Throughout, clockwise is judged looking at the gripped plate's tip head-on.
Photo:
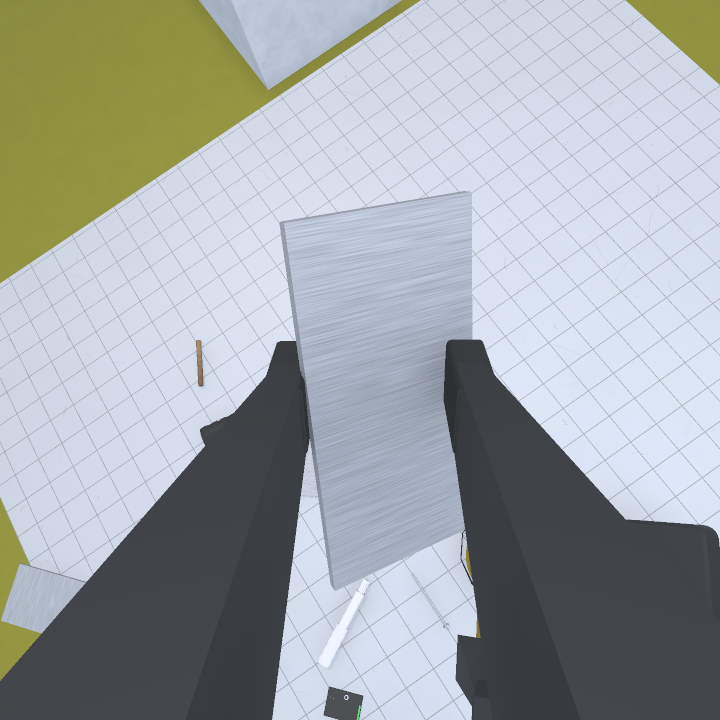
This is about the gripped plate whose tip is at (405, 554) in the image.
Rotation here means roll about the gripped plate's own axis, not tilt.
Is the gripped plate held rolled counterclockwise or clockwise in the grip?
clockwise

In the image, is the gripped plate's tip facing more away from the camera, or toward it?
away
